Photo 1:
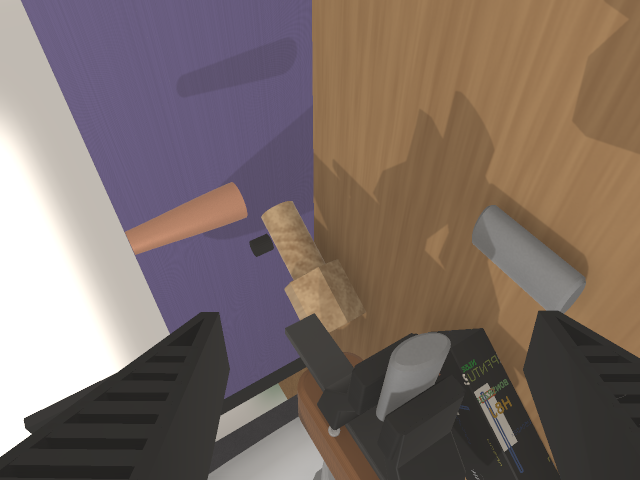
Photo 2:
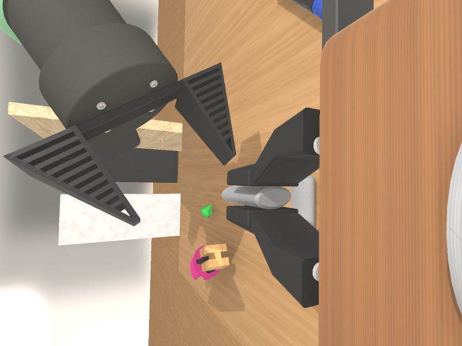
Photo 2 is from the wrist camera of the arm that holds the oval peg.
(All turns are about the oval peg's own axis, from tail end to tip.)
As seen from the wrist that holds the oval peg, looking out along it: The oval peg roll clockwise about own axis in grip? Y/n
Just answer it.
No

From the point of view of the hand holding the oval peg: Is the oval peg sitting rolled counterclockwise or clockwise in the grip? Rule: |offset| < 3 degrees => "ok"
Counterclockwise
